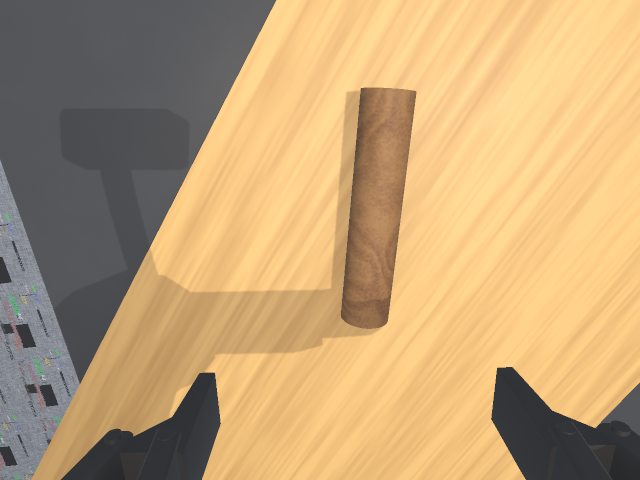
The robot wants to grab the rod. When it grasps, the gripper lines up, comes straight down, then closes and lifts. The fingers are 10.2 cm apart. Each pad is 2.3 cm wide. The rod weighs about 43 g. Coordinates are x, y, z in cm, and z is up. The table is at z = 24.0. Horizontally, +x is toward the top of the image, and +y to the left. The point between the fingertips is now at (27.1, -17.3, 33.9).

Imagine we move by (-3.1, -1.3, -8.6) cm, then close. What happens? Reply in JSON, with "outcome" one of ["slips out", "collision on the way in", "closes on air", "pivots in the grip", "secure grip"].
{"outcome": "closes on air"}

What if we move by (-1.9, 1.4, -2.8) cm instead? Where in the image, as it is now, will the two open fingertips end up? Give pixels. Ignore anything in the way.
(205, 394) and (432, 390)

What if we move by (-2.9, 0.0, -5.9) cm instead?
(249, 372) and (441, 368)
